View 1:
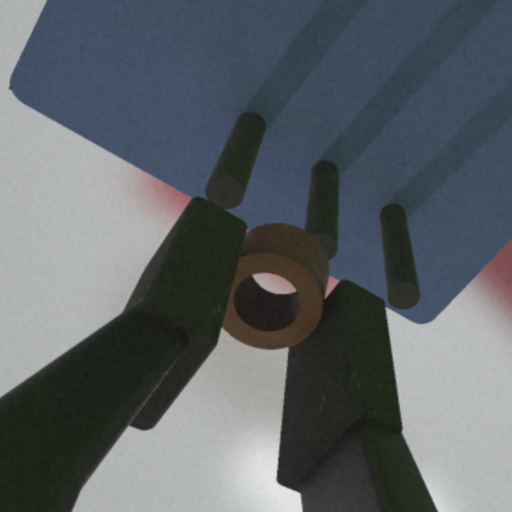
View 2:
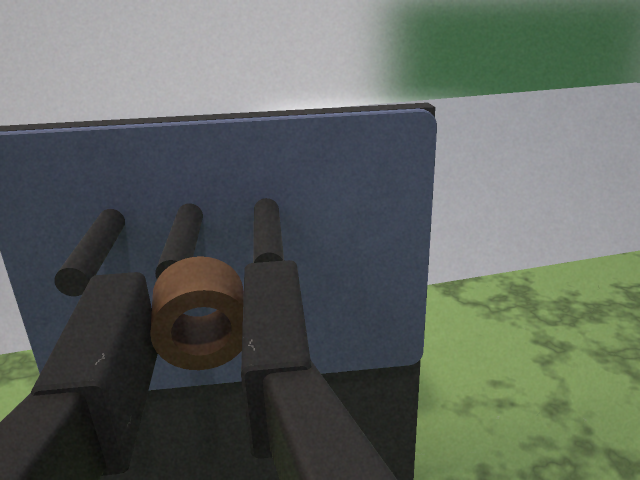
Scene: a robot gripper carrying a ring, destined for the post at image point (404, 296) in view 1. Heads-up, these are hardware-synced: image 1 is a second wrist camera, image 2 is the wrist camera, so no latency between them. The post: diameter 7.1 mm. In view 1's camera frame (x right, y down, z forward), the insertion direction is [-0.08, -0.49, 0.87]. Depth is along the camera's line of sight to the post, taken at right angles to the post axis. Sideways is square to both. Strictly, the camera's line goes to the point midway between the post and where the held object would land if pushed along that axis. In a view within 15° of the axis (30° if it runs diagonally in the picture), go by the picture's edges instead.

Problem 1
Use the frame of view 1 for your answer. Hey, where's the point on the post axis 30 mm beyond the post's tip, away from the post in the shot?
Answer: (418, 402)
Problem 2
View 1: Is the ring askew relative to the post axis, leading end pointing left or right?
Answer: Right
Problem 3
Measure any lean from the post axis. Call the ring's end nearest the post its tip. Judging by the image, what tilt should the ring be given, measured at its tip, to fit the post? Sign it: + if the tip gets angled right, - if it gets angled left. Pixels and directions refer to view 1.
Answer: -4°
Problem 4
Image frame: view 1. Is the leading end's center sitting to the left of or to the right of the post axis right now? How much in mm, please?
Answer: Left, 24 mm
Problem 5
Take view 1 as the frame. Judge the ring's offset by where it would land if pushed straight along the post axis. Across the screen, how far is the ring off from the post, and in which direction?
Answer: 24 mm to the left
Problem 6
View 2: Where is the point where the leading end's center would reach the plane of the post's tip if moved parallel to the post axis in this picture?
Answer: (204, 267)
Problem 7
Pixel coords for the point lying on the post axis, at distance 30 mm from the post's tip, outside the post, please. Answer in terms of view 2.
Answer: (15, 368)
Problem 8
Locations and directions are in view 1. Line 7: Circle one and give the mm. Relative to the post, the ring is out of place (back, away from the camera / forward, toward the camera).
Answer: Forward, toward the camera, 16 mm
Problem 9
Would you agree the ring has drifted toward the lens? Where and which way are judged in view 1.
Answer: Yes
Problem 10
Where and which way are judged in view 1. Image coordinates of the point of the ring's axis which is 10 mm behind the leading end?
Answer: (270, 295)
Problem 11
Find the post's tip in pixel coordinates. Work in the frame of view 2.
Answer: (71, 282)
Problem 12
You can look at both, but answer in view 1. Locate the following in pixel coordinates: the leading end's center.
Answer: (280, 267)
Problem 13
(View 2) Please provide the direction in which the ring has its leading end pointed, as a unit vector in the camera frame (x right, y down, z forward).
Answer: [-0.24, -0.46, 0.85]
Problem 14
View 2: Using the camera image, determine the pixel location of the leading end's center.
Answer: (198, 294)
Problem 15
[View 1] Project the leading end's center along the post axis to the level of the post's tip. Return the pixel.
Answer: (286, 234)
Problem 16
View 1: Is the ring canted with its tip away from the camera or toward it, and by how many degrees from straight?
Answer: Tip away from the camera, 7°
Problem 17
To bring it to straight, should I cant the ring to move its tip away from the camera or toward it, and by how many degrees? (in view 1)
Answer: Tip toward the camera, 7°
